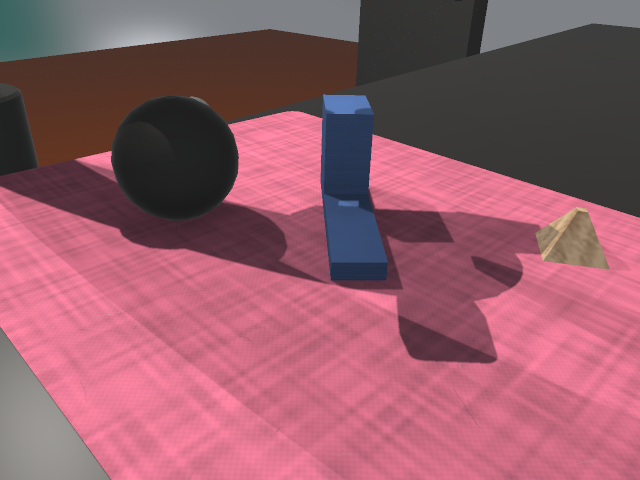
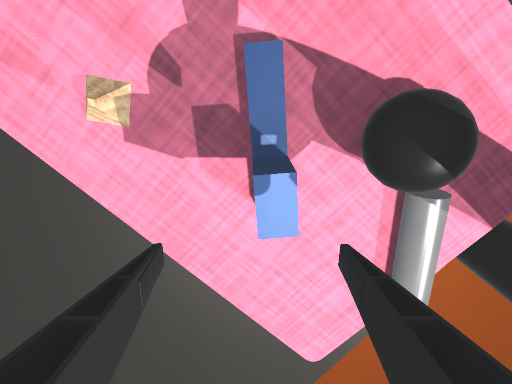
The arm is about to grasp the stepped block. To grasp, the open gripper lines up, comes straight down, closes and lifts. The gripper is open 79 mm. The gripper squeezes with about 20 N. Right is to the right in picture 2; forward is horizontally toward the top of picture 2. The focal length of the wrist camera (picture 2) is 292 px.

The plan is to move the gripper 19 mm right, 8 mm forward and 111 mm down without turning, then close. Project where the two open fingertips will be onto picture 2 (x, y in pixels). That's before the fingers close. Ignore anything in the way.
[226, 173] and [324, 174]

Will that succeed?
Yes.
